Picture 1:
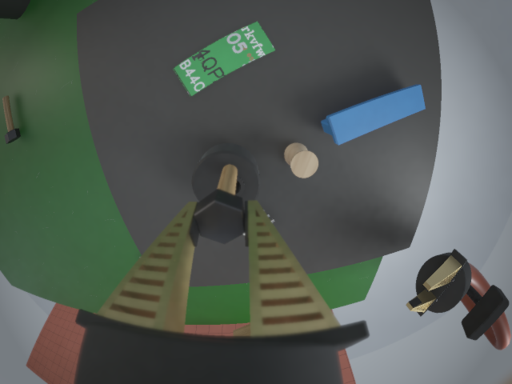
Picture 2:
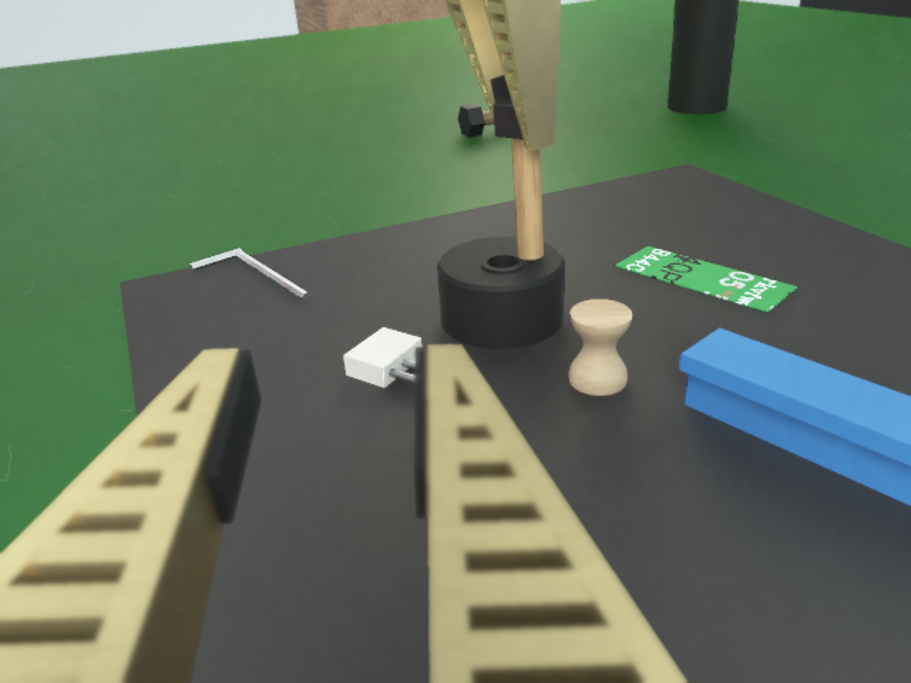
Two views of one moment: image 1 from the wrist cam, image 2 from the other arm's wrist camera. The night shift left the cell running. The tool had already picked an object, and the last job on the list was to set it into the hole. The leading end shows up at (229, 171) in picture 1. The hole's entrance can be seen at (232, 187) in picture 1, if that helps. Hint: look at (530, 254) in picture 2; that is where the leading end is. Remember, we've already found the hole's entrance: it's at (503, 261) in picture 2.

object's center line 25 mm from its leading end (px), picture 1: (226, 186)
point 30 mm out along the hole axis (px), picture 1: (230, 207)
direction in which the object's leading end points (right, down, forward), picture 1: [-0.04, -0.50, 0.86]
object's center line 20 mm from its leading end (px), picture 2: (528, 208)
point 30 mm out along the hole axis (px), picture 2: (501, 190)
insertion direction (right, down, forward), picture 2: [0.05, 0.86, 0.50]
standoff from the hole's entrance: 0.4 mm
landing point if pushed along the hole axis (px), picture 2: (530, 255)
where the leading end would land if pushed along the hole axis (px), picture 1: (229, 171)
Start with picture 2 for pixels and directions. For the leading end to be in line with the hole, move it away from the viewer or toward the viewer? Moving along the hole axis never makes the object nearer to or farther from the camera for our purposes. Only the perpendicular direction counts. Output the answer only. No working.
toward
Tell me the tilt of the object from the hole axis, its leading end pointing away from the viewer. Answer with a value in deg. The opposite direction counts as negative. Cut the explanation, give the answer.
0
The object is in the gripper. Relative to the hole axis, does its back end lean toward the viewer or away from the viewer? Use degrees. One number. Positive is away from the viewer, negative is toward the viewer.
0
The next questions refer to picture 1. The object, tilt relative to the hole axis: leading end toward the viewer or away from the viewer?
toward
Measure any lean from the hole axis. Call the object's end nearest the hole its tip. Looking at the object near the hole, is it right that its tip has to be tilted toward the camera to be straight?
No
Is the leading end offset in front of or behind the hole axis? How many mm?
12.3 mm in front
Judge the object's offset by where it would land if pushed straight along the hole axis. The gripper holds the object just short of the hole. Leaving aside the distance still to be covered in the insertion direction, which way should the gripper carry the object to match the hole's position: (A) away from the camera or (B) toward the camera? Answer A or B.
A
